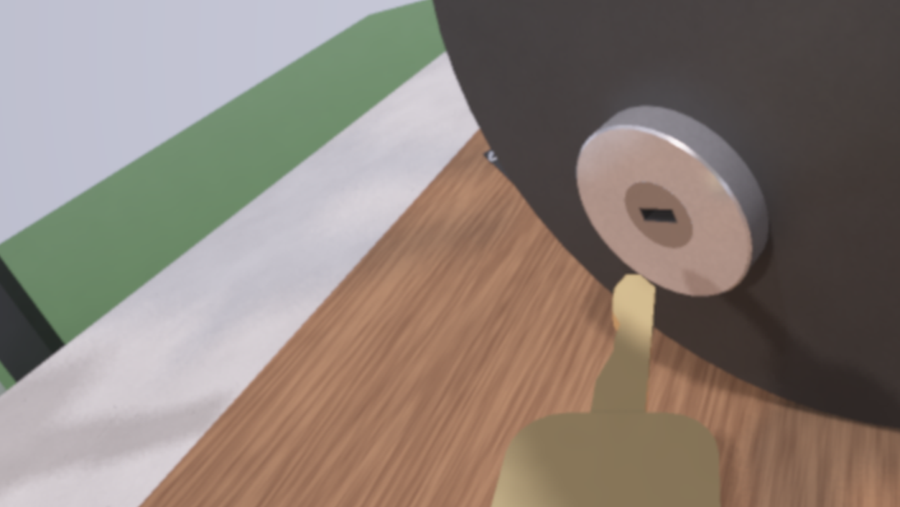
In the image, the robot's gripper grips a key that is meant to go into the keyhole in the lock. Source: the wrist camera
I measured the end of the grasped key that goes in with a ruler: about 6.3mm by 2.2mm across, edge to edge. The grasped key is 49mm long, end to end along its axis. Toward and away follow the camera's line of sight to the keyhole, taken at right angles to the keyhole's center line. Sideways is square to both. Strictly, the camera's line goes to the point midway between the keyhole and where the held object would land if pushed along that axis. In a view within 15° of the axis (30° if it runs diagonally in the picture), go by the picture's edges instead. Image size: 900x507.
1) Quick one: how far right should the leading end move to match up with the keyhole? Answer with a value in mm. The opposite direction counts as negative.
-3.6

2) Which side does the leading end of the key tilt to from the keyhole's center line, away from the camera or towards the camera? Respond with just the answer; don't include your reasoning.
away

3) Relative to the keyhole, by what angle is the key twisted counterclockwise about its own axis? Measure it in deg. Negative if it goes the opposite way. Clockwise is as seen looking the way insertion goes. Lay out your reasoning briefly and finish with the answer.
Across its leading end, its midline runs from [627, 281] to [640, 281]
Matched to the keyhole, that would run from [627, 283] to [639, 279]
So it's rolled about 19° clockwise
Final answer: -19

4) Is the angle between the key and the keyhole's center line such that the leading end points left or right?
left

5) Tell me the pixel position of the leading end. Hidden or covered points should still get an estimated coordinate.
[633, 281]

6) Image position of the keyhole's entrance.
[658, 215]

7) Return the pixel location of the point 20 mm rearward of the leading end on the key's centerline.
[622, 382]

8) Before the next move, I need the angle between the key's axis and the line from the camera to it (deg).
36

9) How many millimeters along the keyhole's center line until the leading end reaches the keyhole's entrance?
11.5 mm

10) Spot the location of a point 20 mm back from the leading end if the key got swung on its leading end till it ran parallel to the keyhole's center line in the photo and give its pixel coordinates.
[543, 387]

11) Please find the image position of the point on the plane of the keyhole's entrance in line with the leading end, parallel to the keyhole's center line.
[676, 231]
